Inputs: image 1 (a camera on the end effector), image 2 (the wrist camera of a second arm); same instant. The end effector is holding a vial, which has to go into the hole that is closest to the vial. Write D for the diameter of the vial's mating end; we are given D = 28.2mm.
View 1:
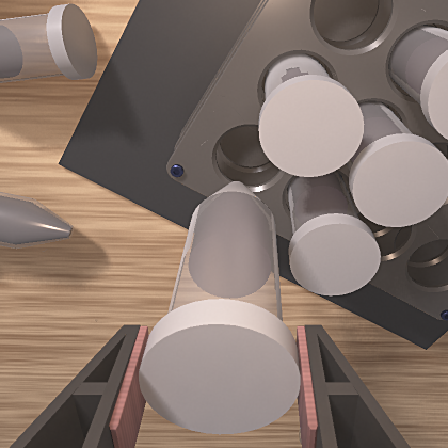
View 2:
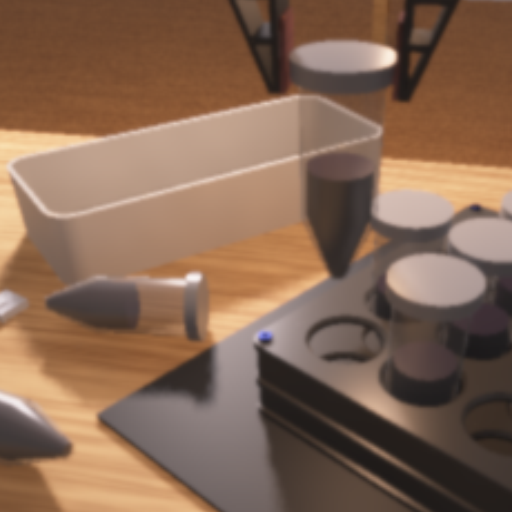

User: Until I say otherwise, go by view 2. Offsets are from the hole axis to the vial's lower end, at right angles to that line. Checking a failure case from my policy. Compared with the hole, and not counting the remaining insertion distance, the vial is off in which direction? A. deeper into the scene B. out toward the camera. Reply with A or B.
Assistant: A

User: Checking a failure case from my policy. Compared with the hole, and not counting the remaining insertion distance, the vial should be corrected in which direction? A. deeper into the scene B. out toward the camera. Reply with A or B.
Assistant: B

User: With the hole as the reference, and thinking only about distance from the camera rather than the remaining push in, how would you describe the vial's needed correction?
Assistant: Closer to the camera

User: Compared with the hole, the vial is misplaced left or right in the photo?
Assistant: Left

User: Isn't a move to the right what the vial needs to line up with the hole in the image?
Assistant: Yes
